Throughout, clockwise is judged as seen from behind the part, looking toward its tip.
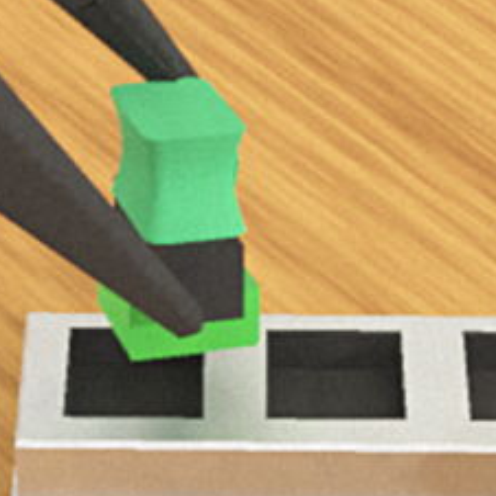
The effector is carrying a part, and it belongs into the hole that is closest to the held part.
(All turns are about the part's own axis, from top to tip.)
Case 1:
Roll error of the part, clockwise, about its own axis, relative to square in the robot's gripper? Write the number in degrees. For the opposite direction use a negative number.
-17

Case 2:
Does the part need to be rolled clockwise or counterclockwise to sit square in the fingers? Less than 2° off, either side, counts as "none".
clockwise
